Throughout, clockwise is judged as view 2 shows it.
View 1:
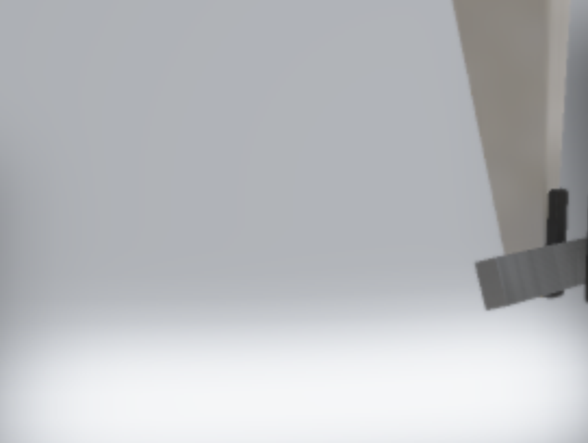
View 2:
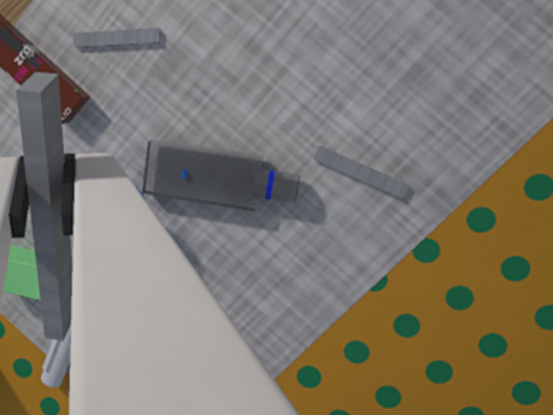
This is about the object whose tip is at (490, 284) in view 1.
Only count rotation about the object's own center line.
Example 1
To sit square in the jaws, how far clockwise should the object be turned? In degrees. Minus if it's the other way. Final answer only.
-18
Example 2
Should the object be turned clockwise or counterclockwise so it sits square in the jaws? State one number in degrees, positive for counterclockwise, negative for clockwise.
18
